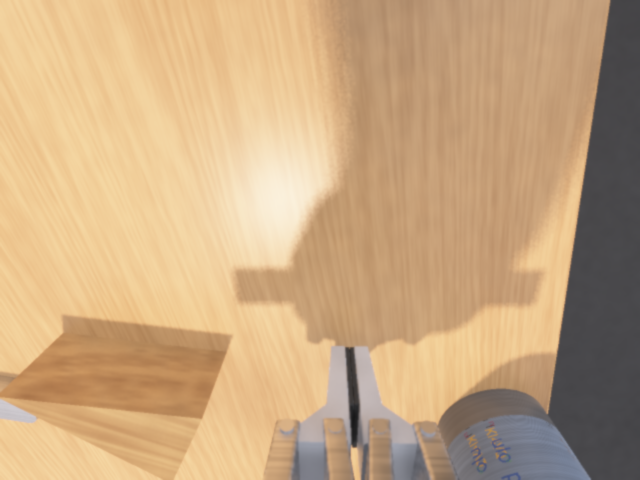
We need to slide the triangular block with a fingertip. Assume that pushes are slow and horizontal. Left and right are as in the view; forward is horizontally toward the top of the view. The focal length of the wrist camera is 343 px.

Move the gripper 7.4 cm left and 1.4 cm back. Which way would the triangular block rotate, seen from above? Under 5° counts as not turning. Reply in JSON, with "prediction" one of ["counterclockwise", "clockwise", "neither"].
{"prediction": "counterclockwise"}

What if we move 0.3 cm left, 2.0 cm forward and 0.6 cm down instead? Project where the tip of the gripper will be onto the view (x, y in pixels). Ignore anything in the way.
[343, 320]

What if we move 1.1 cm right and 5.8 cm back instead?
[365, 454]

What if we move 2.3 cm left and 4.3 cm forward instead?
[292, 281]
